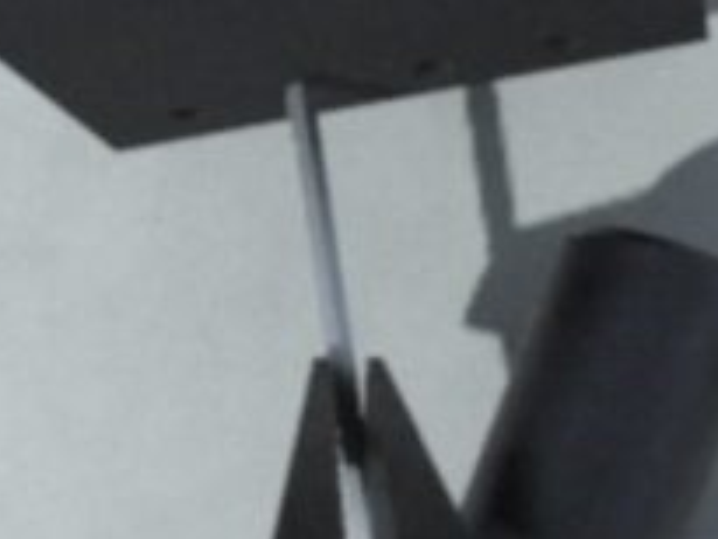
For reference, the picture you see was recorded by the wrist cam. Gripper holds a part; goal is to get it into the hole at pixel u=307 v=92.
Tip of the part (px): (299, 87)
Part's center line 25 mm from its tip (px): (326, 267)
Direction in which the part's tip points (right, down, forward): [-0.14, -0.97, 0.21]
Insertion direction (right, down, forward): [-0.07, -0.98, 0.21]
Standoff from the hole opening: 2 mm
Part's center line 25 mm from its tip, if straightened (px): (312, 268)
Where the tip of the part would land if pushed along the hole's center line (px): (298, 74)

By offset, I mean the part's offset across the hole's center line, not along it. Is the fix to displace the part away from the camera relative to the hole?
Yes

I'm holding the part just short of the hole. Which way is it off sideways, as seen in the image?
Left.

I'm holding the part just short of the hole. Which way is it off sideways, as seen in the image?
Left.

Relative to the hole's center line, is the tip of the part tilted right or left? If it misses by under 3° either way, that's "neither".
Left

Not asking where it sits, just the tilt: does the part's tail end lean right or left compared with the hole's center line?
Right

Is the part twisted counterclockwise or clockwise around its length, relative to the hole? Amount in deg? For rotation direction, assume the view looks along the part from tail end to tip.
Unclear from this view: probably between 51° clockwise and 2° counterclockwise. A closer look or another angle would help.
